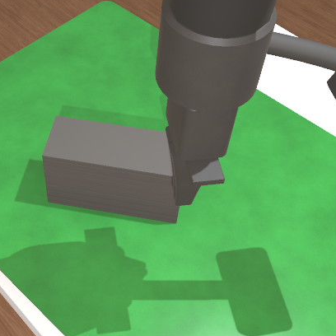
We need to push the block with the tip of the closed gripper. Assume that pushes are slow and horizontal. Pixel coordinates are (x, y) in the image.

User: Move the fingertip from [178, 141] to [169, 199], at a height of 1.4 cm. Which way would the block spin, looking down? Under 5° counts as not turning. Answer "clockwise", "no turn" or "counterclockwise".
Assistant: clockwise
